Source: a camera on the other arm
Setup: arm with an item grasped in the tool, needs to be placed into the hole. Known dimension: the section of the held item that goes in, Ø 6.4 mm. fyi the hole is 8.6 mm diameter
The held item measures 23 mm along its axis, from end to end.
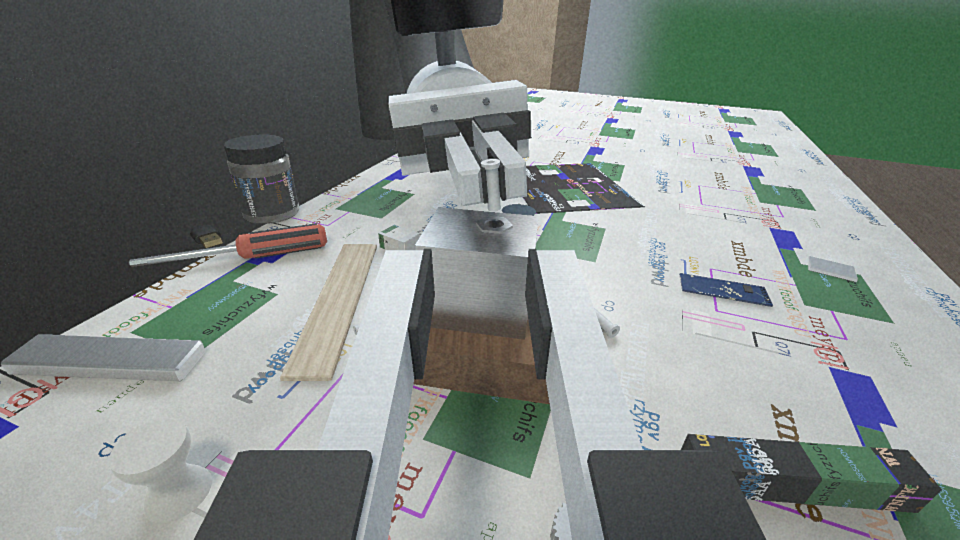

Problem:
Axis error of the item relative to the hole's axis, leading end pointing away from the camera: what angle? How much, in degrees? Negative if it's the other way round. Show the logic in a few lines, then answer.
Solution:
Leading end at (494,208)
20 mm back along its center line: (491,168)
If it were straight, that would be at (496,168)
The difference has a component of 0.1 px away from the camera
At about 0.72 px/mm, that's 0.1 / 0.72 = 0.1 mm
Its tail end leans asin(0.1 / 20) = 0° that way
Final answer: 0
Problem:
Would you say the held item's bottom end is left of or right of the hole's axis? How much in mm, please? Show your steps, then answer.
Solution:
Leading end at (494,208), hole at (494,223)
Gap along the axis ≈ 7.7 mm
Pushed straight in, it lands at (493,223)
Its miss has a component of 0.5 px left
Scale that way ≈ 2.02 px/mm
Offset = 0.5 / 2.02 = 0.2 mm
Final answer: left, 0.2 mm
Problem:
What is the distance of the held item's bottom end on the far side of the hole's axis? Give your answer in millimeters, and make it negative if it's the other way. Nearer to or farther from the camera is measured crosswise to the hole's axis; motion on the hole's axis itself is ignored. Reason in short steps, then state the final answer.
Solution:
Leading end at (494,208), hole at (494,223)
Gap along the axis ≈ 7.7 mm
Pushed straight in, it lands at (493,223)
Its miss has a component of 0.1 px away from the camera
Scale that way ≈ 0.89 px/mm
Offset = 0.1 / 0.89 = 0.1 mm
Final answer: 0.1
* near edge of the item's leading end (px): (494,211)
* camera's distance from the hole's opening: 21.4 cm
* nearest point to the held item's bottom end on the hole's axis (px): (494,208)
